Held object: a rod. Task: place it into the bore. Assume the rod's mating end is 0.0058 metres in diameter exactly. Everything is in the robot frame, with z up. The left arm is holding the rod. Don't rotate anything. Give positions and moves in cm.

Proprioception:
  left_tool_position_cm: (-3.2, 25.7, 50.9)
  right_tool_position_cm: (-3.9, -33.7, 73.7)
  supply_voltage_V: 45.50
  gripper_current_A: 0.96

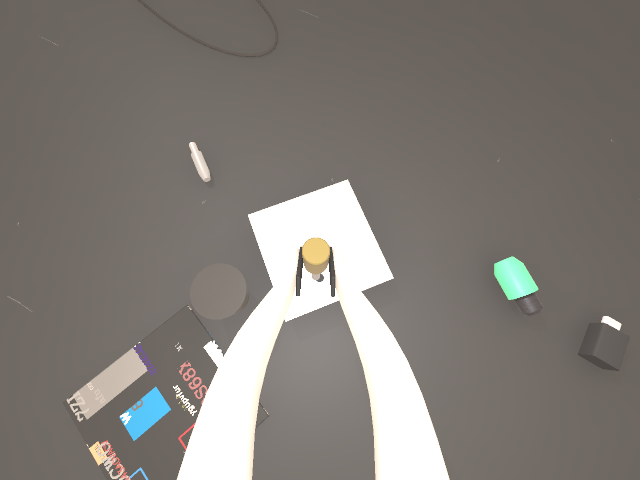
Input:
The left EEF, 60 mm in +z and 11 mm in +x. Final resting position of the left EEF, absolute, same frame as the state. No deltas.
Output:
(-2.1, 25.7, 56.9)
